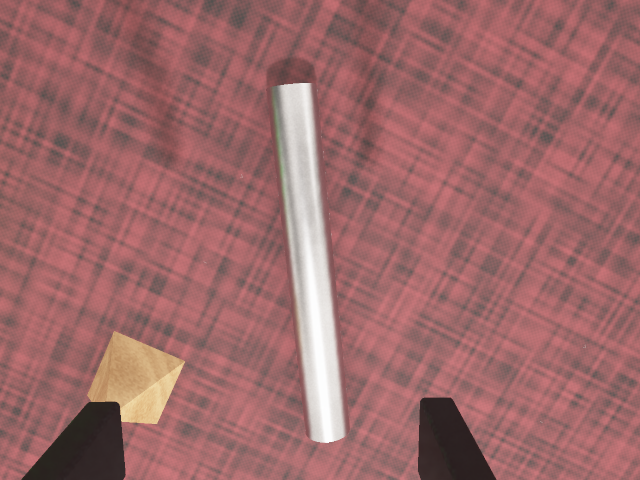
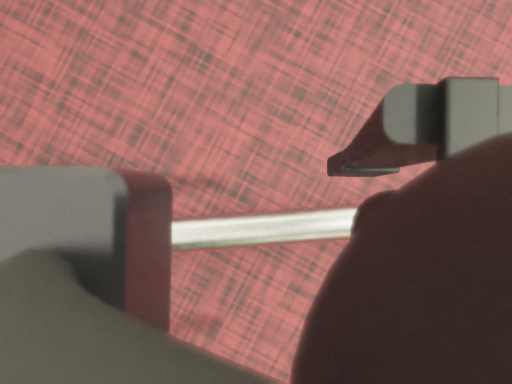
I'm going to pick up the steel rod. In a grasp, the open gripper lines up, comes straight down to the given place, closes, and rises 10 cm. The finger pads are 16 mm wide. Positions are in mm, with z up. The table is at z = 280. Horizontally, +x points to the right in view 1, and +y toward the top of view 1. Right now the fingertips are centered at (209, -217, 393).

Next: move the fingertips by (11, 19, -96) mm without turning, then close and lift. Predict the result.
It slips out of the fingers as they lift.

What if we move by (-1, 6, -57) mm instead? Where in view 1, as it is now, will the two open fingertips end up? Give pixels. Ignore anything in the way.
(179, 326) and (380, 324)

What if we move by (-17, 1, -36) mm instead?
(109, 369) and (337, 367)
